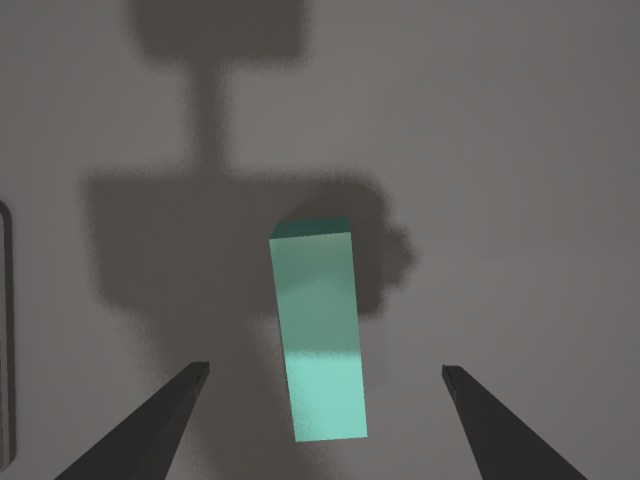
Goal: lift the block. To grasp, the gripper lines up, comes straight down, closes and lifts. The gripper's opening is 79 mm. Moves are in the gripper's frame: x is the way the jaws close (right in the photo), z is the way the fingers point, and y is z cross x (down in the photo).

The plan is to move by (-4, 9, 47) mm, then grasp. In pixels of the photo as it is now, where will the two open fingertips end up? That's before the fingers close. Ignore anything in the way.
(229, 327) and (405, 329)

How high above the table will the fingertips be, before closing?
21 mm

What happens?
It's held firmly, and lifts cleanly.

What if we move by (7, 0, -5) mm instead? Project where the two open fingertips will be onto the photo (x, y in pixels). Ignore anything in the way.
(225, 374) and (465, 377)

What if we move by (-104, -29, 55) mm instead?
(8, 239) and (183, 241)
